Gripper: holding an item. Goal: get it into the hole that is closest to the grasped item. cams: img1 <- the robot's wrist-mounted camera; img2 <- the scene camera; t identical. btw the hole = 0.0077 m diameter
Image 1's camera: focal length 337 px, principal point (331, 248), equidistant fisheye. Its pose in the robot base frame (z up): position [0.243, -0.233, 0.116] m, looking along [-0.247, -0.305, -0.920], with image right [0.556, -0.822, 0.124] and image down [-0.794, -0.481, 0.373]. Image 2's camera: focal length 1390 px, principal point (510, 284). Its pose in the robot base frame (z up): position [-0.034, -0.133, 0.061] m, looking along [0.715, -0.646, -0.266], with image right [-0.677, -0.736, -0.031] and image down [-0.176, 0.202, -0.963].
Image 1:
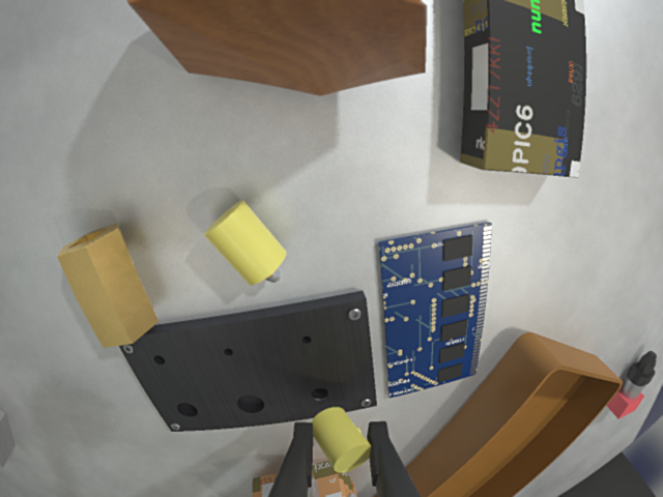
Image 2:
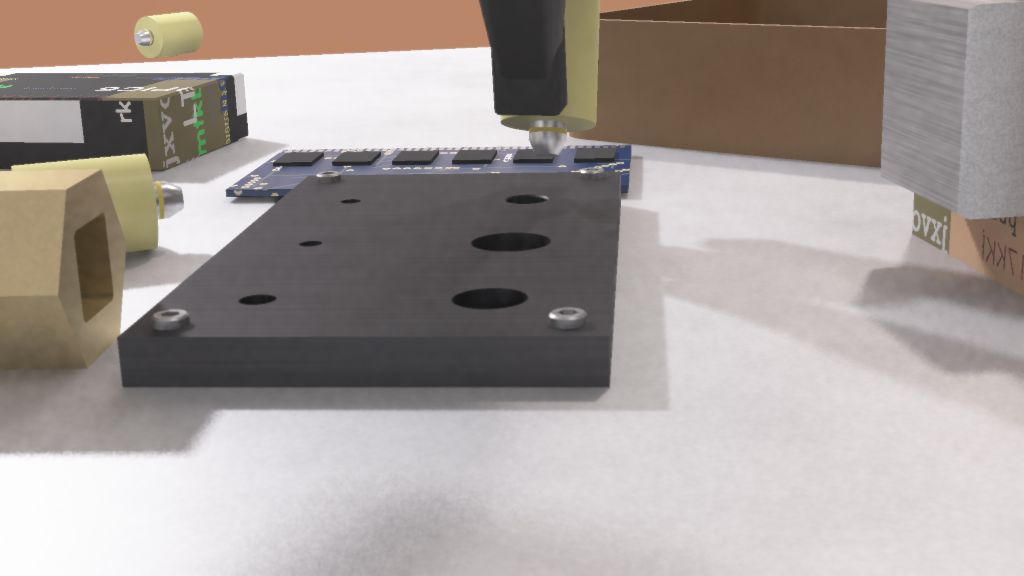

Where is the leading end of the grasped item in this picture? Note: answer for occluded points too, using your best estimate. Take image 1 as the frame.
(322, 413)
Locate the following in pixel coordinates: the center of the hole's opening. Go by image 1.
(320, 394)
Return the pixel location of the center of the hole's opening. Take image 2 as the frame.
(526, 199)
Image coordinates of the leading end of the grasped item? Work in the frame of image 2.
(547, 155)
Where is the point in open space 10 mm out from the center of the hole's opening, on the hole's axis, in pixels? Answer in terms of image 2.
(525, 145)
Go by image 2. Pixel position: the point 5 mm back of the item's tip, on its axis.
(547, 128)
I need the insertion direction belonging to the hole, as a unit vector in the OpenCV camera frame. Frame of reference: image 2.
[0.03, 0.96, 0.27]
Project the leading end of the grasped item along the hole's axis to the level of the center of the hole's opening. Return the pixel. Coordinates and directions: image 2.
(548, 199)
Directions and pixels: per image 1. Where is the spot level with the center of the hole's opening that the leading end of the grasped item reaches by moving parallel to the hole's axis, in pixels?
(320, 399)
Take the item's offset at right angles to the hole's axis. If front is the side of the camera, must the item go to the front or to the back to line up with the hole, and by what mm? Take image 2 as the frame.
To the back, 0.9 mm.
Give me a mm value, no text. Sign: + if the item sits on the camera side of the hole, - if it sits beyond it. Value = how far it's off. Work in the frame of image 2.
0.9
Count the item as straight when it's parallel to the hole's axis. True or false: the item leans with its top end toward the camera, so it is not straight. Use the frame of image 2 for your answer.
False
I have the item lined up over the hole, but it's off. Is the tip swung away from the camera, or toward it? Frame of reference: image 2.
Toward the camera.
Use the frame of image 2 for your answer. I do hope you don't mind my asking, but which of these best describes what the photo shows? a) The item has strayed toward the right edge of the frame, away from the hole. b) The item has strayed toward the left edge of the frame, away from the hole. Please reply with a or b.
a
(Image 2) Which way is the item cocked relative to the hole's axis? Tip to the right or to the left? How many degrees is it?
Left, 3°
